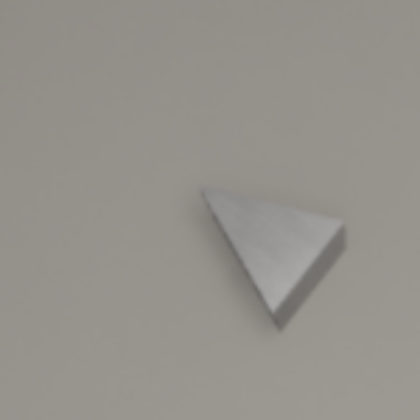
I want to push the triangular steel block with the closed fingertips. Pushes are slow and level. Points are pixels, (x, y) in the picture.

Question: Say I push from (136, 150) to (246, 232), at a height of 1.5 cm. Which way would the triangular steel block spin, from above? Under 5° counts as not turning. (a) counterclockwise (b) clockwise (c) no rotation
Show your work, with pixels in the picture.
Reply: In the picture, it goes mostly right.
The center of mass is at (275, 252).
The push's line passes through the center of mass.
Pushing right, through the center of mass, slides it with almost no turn.
Answer: c
